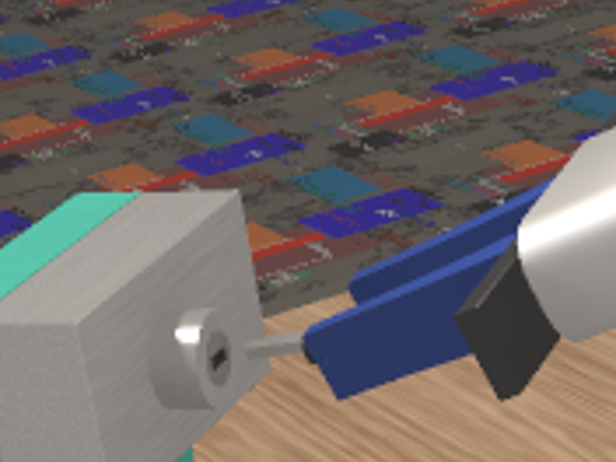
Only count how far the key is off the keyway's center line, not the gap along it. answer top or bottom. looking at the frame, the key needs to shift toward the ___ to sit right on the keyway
bottom
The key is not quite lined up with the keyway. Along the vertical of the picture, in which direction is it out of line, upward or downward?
Upward
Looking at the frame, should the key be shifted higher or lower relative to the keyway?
Lower
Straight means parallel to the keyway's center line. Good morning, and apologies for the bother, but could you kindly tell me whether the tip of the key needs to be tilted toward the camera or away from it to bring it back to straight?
Toward
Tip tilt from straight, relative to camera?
19.3° away from the camera.
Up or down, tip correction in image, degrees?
Up 5.2°
